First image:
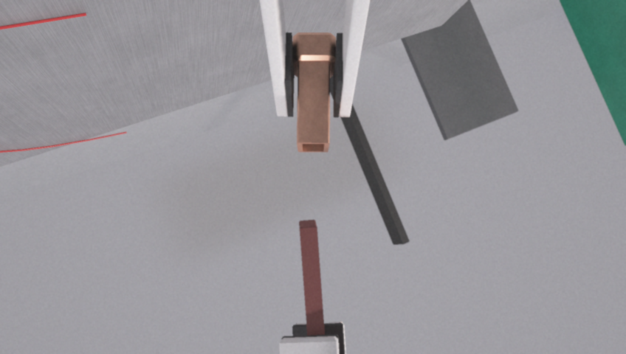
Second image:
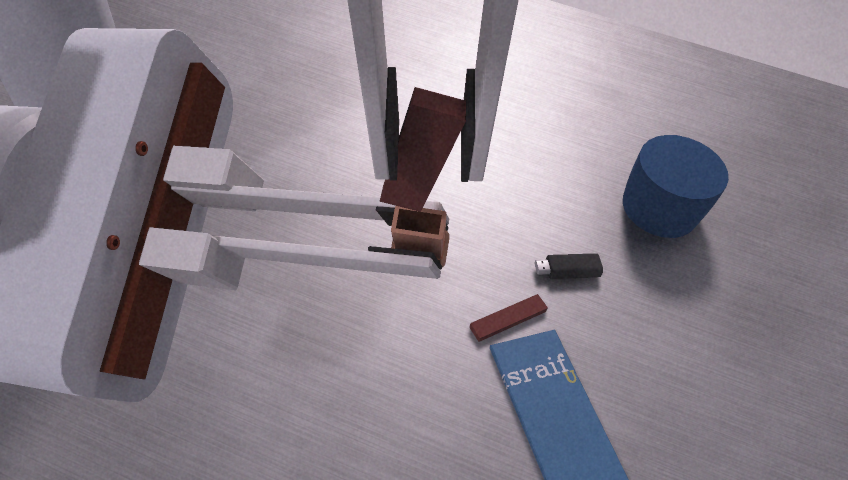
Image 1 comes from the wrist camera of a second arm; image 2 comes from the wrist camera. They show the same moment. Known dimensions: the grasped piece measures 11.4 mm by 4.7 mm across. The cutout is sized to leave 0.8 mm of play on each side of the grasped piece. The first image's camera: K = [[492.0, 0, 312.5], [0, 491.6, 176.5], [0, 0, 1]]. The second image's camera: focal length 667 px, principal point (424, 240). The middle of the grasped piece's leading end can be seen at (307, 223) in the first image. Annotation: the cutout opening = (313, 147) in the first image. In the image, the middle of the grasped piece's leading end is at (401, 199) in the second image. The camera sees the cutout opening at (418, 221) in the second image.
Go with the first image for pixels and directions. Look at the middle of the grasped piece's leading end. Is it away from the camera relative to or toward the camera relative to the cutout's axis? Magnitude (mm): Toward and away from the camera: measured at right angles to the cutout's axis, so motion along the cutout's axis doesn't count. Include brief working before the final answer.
The first image: tip at (307, 223), cutout at (313, 147)
The second image: tip at (401, 199), cutout at (418, 221)
Let g be the gap along the axis, d the offset away from the first image's camera, and s the offset to the right in the first image
s ≈ -1.3 mm
In the first image it looks 20.6 mm out along the axis: 0.99 g + 0.17 d = 20.6
In the second image it looks -4.3 mm across the axis (right is positive): 0.98 d + 0.22 s = -4.3
Solving: g = 21.5 mm, d = -4.1 mm
=> Toward, 4.1 mm

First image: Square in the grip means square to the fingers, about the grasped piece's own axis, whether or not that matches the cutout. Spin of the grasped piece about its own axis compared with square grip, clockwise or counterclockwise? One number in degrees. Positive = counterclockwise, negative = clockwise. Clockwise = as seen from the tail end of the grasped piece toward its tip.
-10

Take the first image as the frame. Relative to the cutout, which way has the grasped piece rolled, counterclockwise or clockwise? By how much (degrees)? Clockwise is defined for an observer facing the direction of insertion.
Clockwise, 2°

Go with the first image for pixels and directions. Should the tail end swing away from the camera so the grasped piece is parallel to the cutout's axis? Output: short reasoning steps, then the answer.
If it were straight, the grasped piece would be seen about 89° from end-on
It's seen about 99° from end-on
Its tail end leans 99 - 89 = 10° away from the camera, so its tip points toward the camera
=> No

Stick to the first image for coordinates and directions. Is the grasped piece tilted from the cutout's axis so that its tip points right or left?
Left

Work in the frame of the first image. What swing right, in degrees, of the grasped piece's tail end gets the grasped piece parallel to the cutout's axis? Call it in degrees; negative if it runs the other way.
-5
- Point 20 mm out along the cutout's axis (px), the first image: (312, 217)
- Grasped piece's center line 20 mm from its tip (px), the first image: (312, 294)
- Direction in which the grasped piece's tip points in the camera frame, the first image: [-0.07, -0.99, -0.07]
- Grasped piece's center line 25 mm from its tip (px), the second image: (418, 158)
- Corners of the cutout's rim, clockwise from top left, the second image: (399, 208), (441, 215), (438, 234), (395, 228)
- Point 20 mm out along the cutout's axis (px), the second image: (417, 199)
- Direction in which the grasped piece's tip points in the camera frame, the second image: [-0.18, 0.32, 0.93]
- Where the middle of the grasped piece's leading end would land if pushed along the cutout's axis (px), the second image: (404, 223)
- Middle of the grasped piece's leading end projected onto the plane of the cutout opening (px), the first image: (308, 145)
